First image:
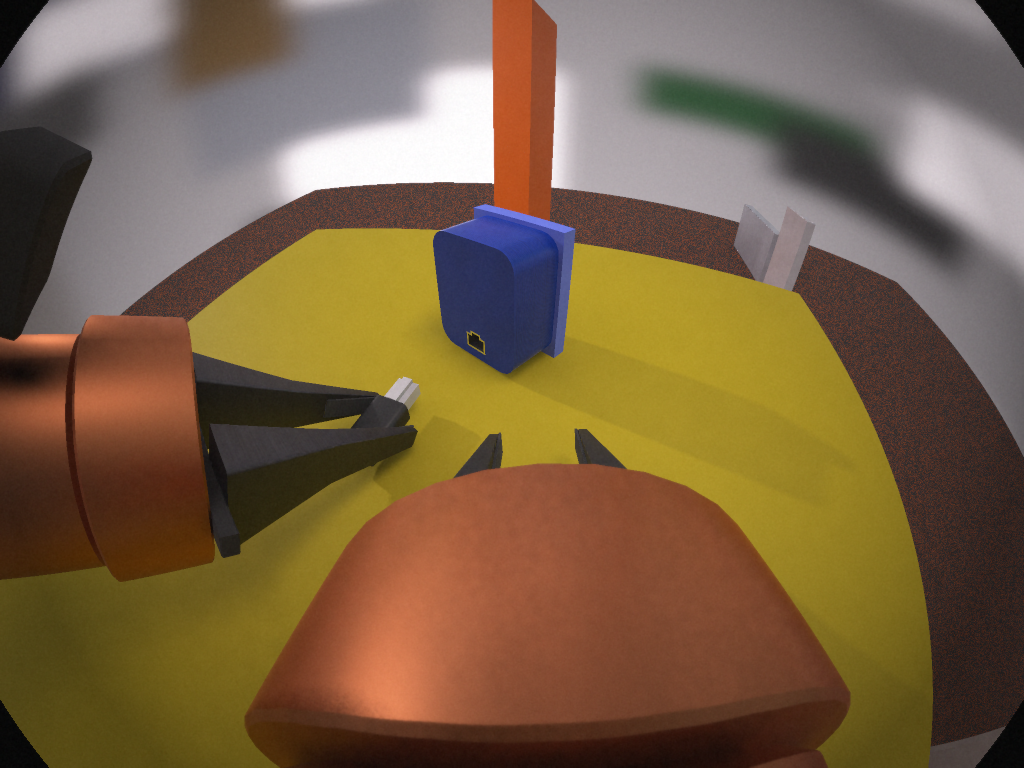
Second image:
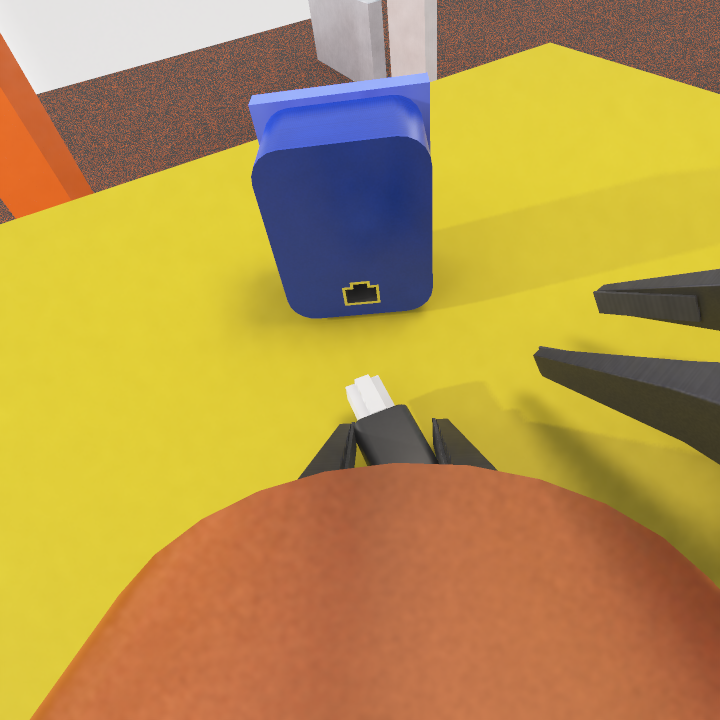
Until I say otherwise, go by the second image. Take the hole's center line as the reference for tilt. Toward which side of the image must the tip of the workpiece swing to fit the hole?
Right
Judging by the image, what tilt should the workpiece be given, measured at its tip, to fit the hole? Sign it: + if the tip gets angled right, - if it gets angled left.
21.3°
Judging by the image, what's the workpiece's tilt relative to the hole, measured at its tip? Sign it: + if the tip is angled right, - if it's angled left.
-21.3°
